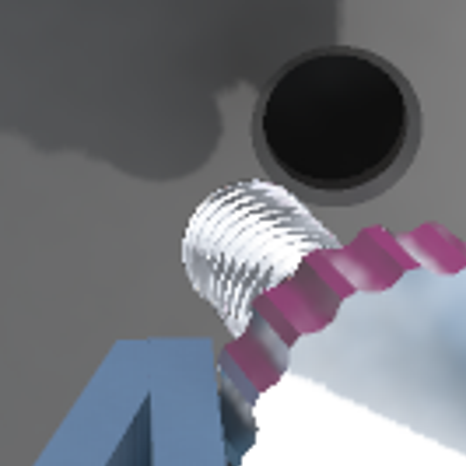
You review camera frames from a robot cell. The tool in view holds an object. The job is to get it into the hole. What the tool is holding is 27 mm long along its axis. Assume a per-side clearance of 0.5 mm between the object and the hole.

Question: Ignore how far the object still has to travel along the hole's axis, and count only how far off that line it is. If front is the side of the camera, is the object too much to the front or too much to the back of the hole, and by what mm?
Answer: Too much to the back, 1.8 mm.

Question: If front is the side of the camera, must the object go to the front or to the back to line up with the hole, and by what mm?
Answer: To the front, 1.8 mm.

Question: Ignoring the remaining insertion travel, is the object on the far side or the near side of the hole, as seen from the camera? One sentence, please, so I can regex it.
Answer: It is on the far side.

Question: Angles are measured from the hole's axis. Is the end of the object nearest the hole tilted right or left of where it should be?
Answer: left

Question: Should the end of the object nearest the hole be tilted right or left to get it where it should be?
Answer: right

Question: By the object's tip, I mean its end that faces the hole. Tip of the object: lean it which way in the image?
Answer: Right

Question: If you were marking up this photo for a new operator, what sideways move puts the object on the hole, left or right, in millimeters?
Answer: Right, 6.9 mm

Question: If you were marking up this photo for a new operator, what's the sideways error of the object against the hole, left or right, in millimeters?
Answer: Left, 6.9 mm

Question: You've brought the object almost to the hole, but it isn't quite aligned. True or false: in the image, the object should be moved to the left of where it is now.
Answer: False
